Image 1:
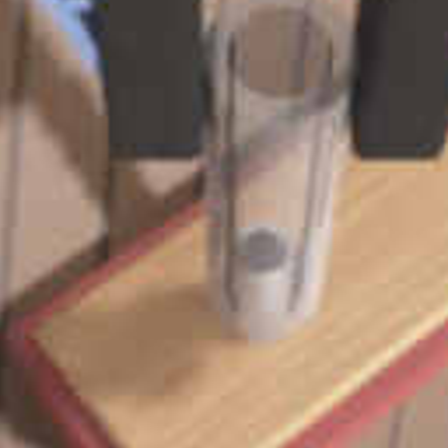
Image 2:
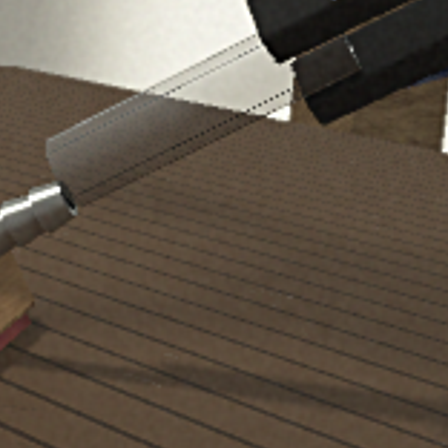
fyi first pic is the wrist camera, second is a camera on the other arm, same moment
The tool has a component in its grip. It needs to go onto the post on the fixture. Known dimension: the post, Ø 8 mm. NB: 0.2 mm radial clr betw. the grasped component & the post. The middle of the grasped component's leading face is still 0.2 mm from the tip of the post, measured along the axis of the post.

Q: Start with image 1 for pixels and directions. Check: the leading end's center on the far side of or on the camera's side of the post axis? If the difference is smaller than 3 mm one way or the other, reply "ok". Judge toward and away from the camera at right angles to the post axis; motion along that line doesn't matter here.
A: Camera's side
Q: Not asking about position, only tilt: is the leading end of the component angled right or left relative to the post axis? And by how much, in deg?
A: 0°
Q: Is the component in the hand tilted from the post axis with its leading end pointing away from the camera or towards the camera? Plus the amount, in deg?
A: Away, 1°
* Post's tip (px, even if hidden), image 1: (262, 246)
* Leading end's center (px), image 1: (263, 286)
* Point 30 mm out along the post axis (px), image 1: (271, 115)
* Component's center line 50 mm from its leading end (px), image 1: (280, 53)
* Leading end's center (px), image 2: (63, 173)
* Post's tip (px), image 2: (68, 198)
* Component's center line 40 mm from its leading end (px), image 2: (283, 63)
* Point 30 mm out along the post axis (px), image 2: (234, 117)
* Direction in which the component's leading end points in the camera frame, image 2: [-0.86, 0.45, 0.22]
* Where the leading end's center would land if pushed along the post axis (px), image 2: (62, 174)
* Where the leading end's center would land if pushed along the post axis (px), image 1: (263, 286)
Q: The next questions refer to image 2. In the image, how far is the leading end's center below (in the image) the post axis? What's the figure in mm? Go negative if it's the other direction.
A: -3.8
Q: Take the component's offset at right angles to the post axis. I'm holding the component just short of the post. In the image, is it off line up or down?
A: up
